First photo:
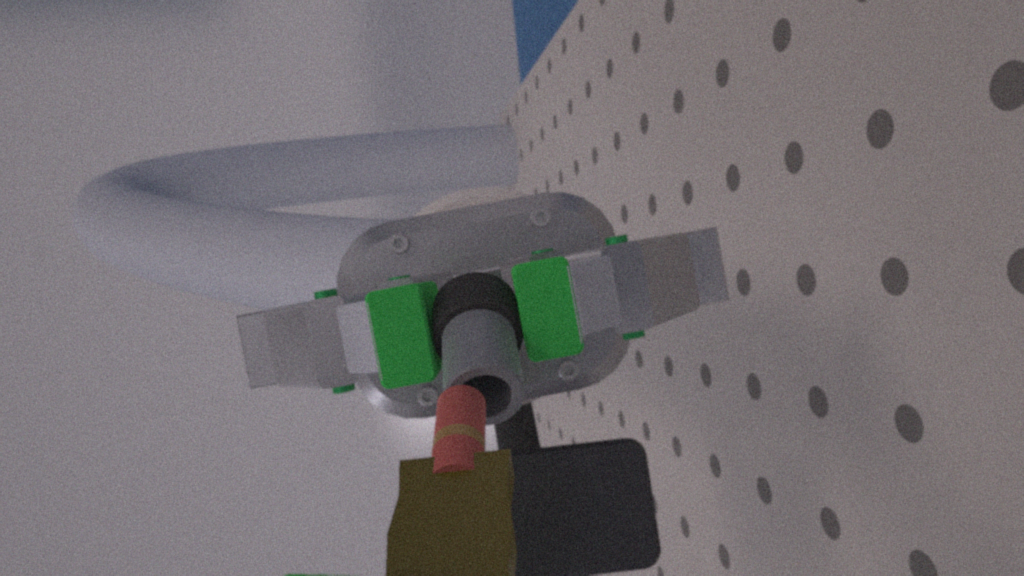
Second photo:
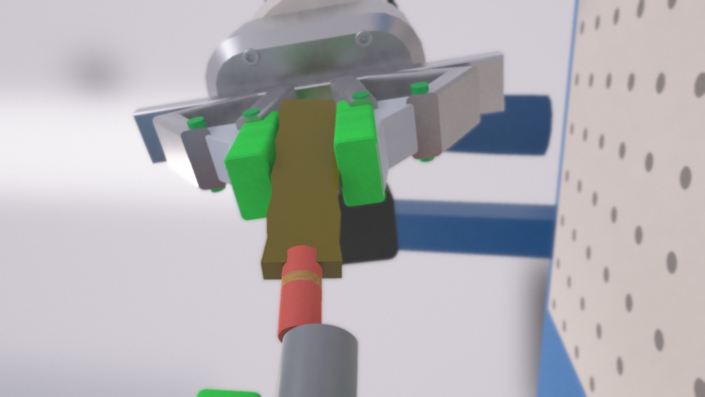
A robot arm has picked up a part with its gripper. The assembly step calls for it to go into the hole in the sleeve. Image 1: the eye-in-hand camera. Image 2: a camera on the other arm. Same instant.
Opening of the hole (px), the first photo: (484, 397)
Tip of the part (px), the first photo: (461, 403)
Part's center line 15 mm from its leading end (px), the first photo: (457, 475)
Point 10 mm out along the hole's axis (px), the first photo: (489, 444)
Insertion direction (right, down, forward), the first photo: [-0.10, -0.53, 0.84]
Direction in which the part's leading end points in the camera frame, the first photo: [-0.02, -0.49, 0.87]
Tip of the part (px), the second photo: (299, 337)
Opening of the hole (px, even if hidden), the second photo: (320, 341)
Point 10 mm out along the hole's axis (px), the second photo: (325, 289)
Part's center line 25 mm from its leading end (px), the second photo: (303, 226)
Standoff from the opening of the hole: 0 mm
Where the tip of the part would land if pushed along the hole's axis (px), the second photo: (299, 340)
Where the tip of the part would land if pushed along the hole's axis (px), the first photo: (461, 401)
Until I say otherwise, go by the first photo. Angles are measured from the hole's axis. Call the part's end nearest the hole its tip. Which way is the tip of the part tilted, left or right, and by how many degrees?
Right, 5 degrees
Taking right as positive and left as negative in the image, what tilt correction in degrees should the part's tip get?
-5°
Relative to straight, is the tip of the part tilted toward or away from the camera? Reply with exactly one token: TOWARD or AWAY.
AWAY
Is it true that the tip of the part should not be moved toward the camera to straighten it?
No
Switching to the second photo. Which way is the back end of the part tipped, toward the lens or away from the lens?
Away from the lens
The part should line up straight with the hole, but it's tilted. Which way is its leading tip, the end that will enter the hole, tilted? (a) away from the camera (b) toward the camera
b
